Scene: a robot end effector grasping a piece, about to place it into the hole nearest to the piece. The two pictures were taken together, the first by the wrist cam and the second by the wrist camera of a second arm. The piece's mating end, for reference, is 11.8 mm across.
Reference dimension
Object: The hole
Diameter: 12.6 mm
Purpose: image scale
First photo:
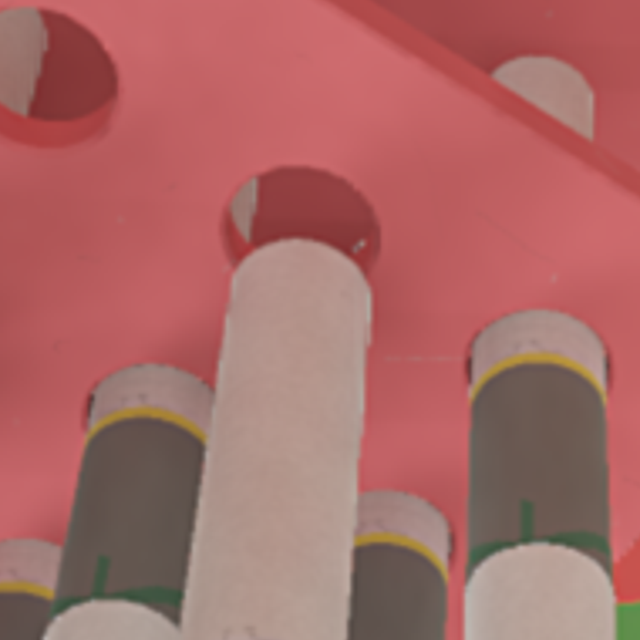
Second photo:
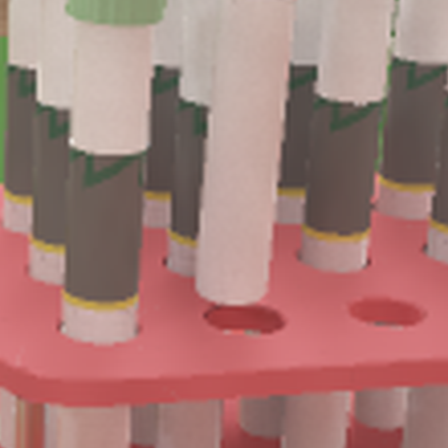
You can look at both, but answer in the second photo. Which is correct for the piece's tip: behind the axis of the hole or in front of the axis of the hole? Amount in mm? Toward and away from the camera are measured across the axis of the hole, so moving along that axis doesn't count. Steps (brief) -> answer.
The second photo: leading end at [230, 292], hole at [245, 318]
The first photo: leading end at [301, 294], hole at [300, 234]
Let g be the gap along the axis, d the offset away from the second photo's camera, and s the offset to the right in the second photo
s ≈ -2.9 mm
In the second photo it looks 4.0 mm out along the axis: 0.92 g + 0.38 d = 4.0
In the first photo it looks 0.6 mm across the axis (right is positive): -0.72 d - 0.69 s = 0.6
Solving: g = 3.5 mm, d = 1.9 mm
Final answer: 1.9 mm behind
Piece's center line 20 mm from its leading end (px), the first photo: [285, 439]
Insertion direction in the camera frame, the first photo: [-0.01, -0.71, 0.70]
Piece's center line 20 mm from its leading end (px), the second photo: [240, 175]
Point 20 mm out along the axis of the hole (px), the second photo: [255, 201]
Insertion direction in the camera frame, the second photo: [-0.05, 0.93, 0.37]
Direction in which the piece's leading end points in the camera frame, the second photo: [-0.06, 0.92, 0.38]
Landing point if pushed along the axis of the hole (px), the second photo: [228, 312]
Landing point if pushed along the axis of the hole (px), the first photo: [303, 269]

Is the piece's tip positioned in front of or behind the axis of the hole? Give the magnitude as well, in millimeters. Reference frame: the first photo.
3.4 mm behind

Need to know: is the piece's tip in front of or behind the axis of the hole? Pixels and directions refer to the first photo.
Behind
